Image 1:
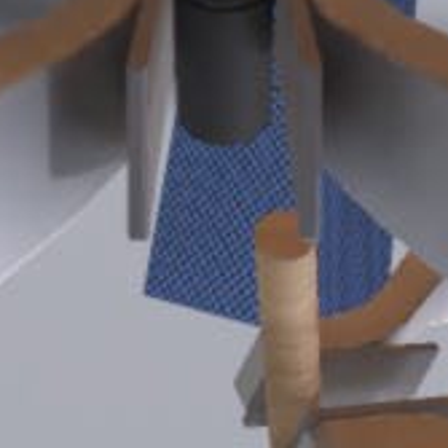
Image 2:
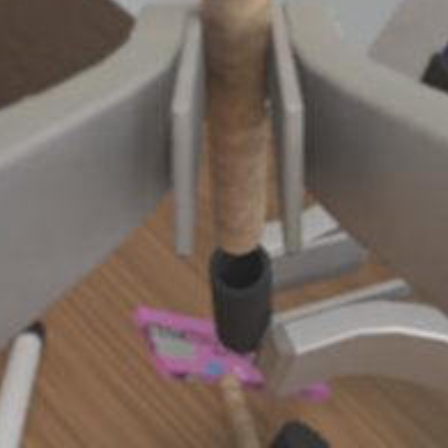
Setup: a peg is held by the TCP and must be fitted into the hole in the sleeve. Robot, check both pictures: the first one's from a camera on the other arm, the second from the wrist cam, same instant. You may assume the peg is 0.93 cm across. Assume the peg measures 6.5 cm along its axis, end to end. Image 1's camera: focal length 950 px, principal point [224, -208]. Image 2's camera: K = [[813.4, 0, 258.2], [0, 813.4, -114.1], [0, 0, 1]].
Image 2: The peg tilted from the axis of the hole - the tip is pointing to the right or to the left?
left
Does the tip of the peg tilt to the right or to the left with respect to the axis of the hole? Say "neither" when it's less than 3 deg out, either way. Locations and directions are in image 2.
neither
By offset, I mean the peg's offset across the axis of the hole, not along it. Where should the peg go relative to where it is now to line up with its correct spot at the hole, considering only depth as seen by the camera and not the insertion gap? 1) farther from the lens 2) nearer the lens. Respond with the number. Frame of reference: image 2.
1
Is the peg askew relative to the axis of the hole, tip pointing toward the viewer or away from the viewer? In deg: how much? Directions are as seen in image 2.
3 deg away
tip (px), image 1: [284, 232]
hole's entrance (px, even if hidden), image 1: [224, 108]
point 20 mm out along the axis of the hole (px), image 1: [224, 212]
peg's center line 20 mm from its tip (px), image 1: [289, 320]
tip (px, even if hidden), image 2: [237, 229]
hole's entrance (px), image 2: [239, 266]
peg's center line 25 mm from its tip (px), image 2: [237, 145]
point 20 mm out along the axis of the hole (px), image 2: [235, 208]
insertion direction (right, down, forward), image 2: [0.03, 0.82, 0.57]
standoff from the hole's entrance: 2.8 cm
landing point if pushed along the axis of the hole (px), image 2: [243, 313]
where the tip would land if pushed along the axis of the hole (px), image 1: [289, 90]
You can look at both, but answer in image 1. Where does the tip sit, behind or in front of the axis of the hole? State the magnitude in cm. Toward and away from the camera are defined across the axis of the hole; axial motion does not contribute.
0.4 cm behind
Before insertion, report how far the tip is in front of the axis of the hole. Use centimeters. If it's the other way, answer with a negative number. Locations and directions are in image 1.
-0.4
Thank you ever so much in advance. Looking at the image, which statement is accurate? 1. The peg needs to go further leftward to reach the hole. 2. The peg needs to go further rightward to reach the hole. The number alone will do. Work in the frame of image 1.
1
